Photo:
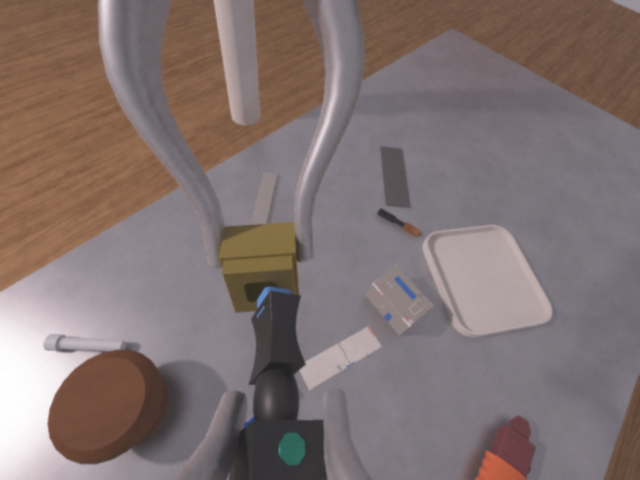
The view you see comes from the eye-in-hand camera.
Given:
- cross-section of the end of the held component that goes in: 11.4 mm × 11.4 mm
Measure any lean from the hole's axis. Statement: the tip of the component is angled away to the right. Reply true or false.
false

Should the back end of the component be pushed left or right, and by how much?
Left, 2°

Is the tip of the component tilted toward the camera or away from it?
toward

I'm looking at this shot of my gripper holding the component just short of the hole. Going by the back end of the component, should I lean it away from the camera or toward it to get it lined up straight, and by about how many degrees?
Toward the camera, 6°

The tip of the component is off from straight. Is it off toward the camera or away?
toward

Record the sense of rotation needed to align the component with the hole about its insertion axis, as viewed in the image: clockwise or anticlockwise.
anticlockwise

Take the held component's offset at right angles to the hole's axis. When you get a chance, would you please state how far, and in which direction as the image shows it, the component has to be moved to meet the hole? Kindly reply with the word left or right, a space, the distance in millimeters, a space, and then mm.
left 5.0 mm

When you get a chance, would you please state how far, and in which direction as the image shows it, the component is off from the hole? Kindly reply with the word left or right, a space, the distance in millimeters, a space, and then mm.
right 5.0 mm

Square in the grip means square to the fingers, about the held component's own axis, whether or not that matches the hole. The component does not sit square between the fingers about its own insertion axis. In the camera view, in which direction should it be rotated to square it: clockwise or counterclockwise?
Counterclockwise

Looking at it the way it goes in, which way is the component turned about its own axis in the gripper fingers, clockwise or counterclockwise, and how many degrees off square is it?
27° clockwise

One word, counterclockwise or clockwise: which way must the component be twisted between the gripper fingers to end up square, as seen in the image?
counterclockwise
